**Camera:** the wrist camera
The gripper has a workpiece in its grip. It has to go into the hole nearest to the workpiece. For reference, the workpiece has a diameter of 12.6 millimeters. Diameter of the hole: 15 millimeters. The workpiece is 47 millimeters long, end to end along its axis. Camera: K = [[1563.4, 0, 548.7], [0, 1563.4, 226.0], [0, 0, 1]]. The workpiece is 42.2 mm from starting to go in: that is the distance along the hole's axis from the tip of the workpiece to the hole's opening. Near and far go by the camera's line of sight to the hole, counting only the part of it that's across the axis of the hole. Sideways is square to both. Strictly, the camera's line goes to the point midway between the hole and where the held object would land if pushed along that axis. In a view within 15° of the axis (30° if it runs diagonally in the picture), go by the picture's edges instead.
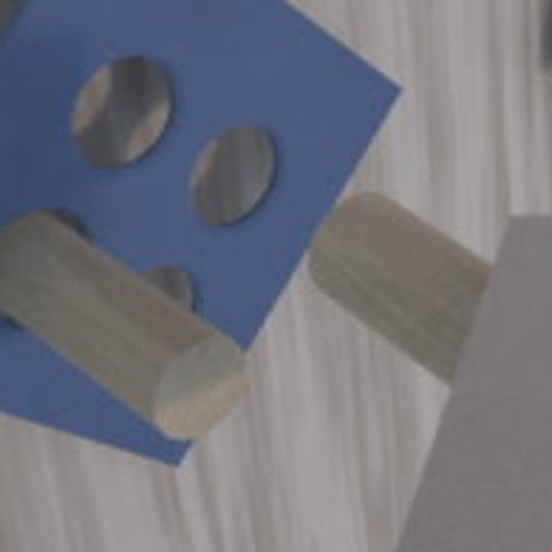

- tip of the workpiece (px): (356, 245)
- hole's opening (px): (128, 116)
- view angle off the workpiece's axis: 45.0 deg
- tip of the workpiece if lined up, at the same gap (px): (354, 249)
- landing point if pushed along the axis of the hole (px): (130, 112)
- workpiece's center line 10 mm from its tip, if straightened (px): (419, 282)

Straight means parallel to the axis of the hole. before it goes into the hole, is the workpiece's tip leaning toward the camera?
no

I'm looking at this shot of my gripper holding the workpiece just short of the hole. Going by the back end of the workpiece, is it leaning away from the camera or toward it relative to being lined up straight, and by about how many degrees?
Toward the camera, 5.2°
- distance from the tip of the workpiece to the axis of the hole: 0.001 m
